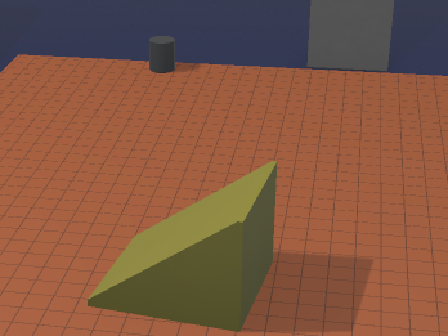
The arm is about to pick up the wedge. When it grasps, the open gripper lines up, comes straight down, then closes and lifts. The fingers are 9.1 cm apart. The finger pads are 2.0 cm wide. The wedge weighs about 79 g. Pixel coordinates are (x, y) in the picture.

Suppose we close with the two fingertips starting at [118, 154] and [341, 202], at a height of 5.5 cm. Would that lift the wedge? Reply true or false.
false
